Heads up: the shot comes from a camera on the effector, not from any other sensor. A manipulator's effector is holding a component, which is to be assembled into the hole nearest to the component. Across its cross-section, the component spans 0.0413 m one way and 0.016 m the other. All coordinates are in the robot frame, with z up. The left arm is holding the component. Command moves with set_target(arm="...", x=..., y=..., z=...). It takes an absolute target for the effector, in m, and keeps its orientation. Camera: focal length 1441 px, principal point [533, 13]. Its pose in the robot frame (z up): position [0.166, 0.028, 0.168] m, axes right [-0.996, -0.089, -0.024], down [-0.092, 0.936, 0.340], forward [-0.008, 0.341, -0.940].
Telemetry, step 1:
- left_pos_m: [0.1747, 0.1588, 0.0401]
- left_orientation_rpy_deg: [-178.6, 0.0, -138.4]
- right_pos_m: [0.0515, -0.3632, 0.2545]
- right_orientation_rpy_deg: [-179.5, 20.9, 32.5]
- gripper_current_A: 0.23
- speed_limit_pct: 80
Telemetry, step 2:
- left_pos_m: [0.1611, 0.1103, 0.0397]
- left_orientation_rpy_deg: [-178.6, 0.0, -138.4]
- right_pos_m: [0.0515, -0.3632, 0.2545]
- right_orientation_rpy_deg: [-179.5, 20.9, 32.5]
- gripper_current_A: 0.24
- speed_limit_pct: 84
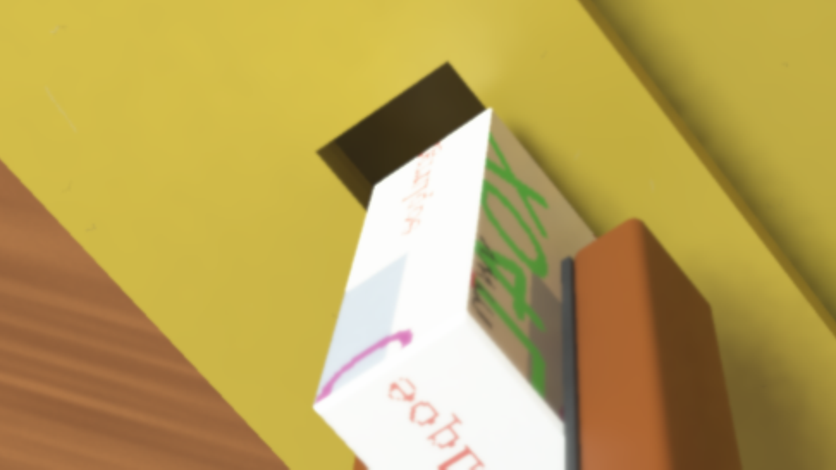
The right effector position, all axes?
[0.0515, -0.3632, 0.2545]

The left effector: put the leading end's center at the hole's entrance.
set_target(arm="left", x=0.1665, y=0.1089, z=0.0364)

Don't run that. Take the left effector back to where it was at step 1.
set_target(arm="left", x=0.1747, y=0.1588, z=0.0401)
